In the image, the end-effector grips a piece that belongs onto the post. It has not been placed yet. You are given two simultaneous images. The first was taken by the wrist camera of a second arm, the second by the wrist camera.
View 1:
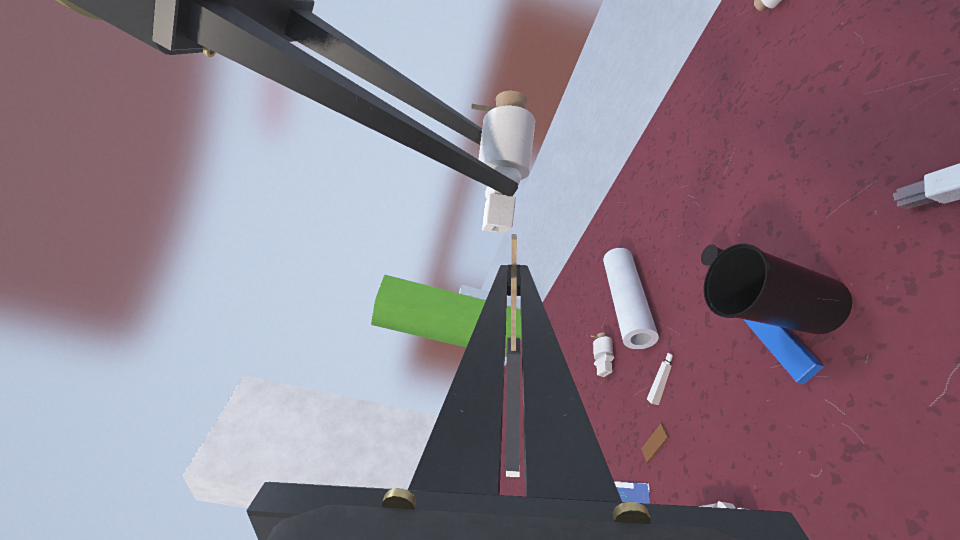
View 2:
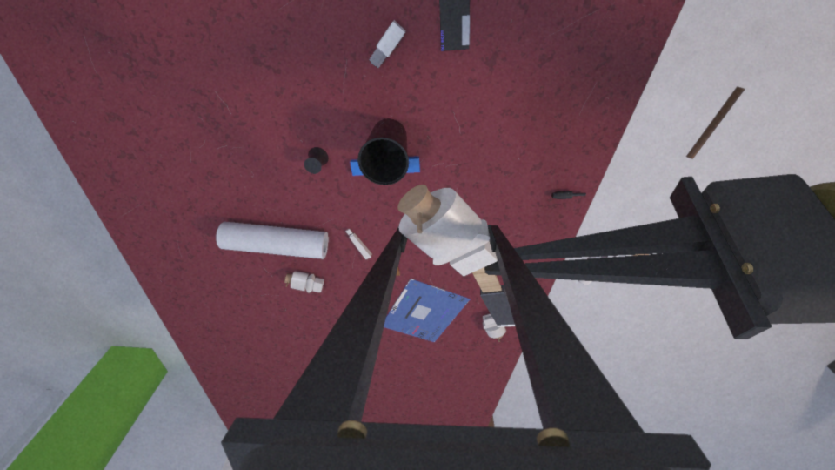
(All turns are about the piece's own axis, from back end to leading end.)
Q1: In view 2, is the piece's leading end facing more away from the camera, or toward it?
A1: Away
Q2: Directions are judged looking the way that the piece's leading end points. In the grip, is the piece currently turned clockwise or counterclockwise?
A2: Counterclockwise
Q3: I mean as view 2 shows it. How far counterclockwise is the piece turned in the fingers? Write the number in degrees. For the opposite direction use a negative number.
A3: 4
